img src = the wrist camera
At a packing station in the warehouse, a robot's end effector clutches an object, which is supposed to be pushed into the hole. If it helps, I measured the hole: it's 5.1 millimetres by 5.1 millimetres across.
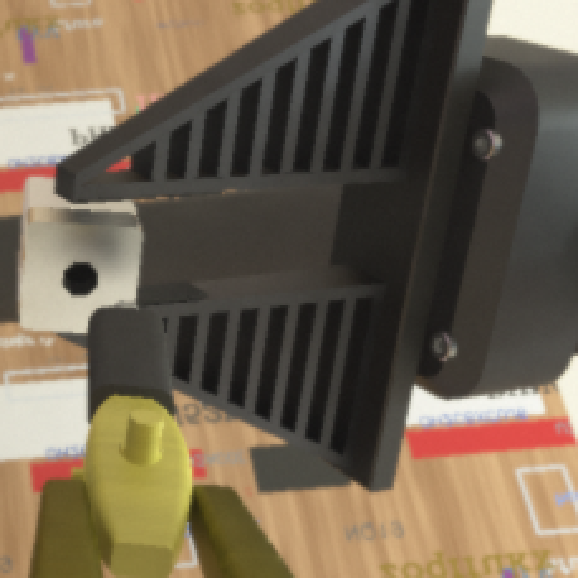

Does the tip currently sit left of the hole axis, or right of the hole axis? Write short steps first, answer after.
Tip at [124, 314], hole at [80, 279]
Gap along the axis ≈ 10.2 mm
Pushed straight in, it lands at [118, 289]
Its miss has a component of 35.5 px right
Scale that way ≈ 7.05 px/mm
Offset = 35.5 / 7.05 = 5.0 mm
So: right
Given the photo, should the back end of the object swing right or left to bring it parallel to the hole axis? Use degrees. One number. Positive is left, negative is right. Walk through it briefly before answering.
Tip at [124, 314]
50 mm back along its center line: [135, 478]
If it were straight, that would be at [162, 485]
The difference has a component of 25.2 px left
At about 9.77 px/mm, that's 25.2 / 9.77 = 2.6 mm
Its back end leans asin(2.6 / 50) = 3° that way, so its tip points right
So: -3
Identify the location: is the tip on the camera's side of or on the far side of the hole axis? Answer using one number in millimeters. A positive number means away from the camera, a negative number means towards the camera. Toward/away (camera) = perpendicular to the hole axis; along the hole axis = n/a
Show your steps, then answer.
Tip at [124, 314], hole at [80, 279]
Gap along the axis ≈ 10.2 mm
Pushed straight in, it lands at [118, 289]
Its miss has a component of 17.2 px away from the camera
Scale that way ≈ 6.62 px/mm
Offset = 17.2 / 6.62 = 2.6 mm
So: 2.6
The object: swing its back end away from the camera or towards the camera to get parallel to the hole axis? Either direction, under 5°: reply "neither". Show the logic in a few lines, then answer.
If it were straight, the object would be seen about 21° from end-on
It's seen about 20° from end-on
Its back end leans 21 - 20 = 1° towards the camera, so its tip points away from the camera
So: neither
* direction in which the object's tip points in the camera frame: [0.07, -0.39, 0.92]
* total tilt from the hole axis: 3°
